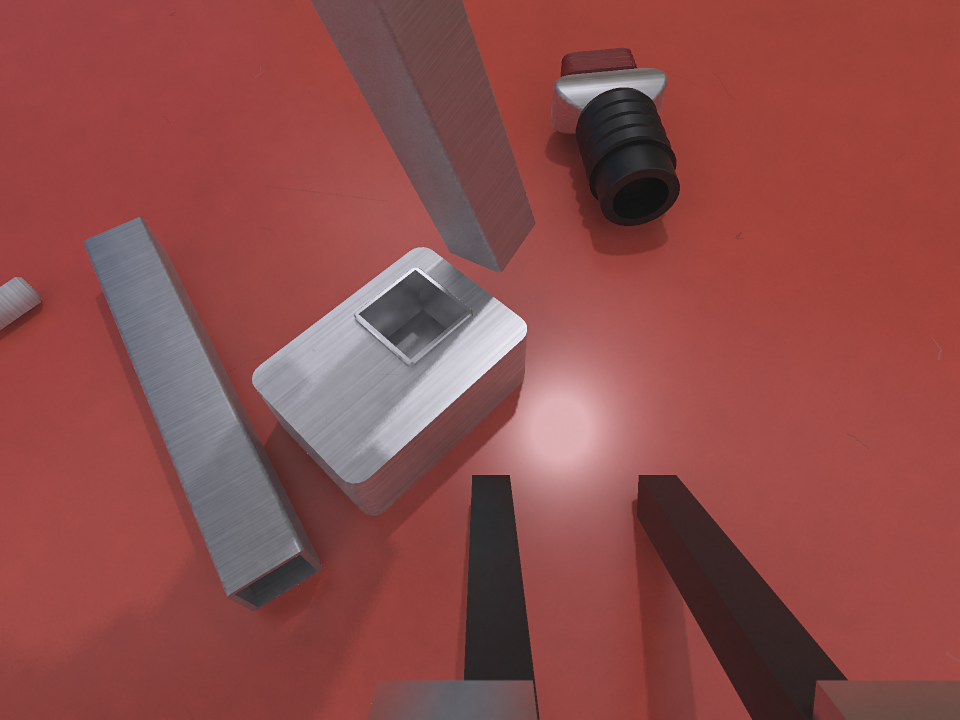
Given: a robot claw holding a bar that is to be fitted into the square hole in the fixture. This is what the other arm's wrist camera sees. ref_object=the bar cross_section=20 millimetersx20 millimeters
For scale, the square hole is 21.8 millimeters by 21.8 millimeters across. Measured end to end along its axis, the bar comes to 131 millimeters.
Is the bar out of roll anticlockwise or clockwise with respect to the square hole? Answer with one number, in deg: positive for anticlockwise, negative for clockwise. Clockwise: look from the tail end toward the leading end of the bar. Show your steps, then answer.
Across its leading end, its midline runs from (473, 262) to (509, 210)
Matched to the square hole, that would run from (469, 260) to (513, 212)
So it's rolled about 9° anticlockwise
Answer: 9
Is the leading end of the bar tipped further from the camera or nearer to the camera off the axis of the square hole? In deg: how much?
Further, 3°
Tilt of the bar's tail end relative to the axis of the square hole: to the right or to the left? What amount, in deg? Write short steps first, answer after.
Leading end at (491, 236)
50 mm back along its center line: (433, 104)
If it were straight, that would be at (488, 86)
The difference has a component of 55.7 px to the left
At about 4.38 px/mm, that's 55.7 / 4.38 = 12.7 mm
Its tail end leans asin(12.7 / 50) = 15° that way, so its leading end points to the right
Answer: Left, 15°
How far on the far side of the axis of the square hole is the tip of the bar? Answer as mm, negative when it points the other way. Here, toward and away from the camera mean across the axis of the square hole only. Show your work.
Leading end at (491, 236), square hole at (413, 312)
Gap along the axis ≈ 3.6 mm
Pushed straight in, it lands at (491, 244)
Its miss has a component of 59.5 px further from the camera
Scale that way ≈ 2.71 px/mm
Offset = 59.5 / 2.71 = 22.0 mm
Answer: 22.0
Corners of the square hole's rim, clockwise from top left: (358, 314), (415, 269), (467, 311), (410, 359)
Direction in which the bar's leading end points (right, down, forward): [0.28, 0.44, 0.86]
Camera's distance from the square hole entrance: 17.9 cm
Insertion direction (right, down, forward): [0.03, 0.52, 0.85]
